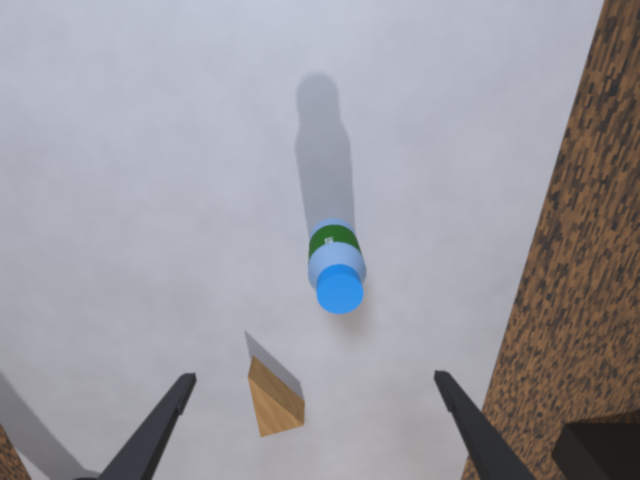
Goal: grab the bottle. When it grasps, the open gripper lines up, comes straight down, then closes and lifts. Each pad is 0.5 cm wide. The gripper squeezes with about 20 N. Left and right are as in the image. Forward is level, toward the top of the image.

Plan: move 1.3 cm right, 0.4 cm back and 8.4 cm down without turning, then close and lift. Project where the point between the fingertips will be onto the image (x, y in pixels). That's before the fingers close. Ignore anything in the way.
(335, 278)

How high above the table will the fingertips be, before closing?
6.2 cm

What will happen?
It's held firmly, and lifts cleanly.
